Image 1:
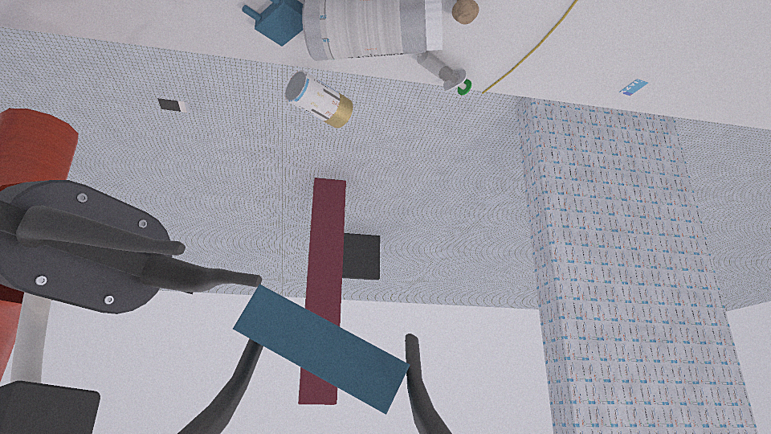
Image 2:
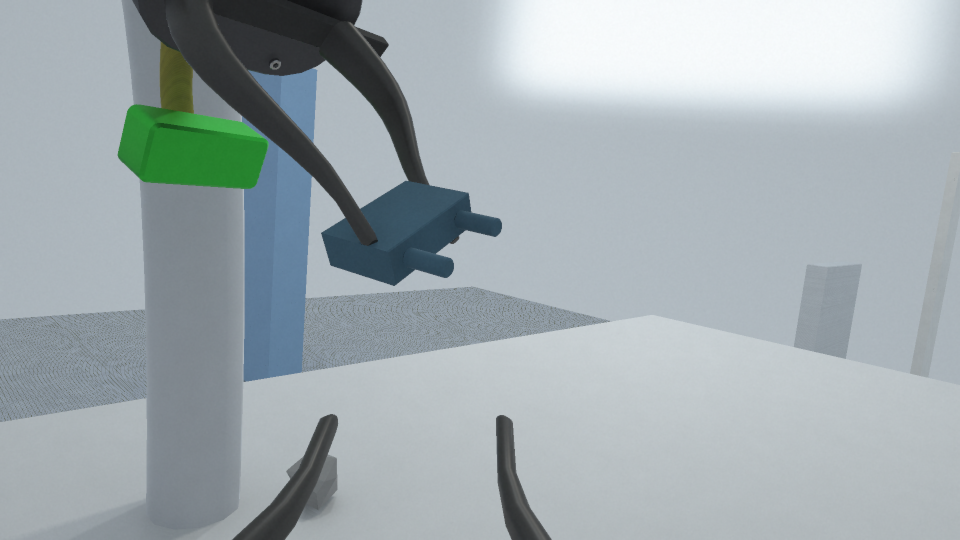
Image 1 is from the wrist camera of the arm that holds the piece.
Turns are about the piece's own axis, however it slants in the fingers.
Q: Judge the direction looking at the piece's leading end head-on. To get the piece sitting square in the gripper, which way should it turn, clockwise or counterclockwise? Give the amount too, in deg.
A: 27 degrees clockwise
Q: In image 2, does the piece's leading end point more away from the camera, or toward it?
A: Toward
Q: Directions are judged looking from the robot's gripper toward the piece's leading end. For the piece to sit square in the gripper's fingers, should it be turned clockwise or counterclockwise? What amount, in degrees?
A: 27 degrees counterclockwise
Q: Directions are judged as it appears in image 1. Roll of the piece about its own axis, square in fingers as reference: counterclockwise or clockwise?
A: Clockwise
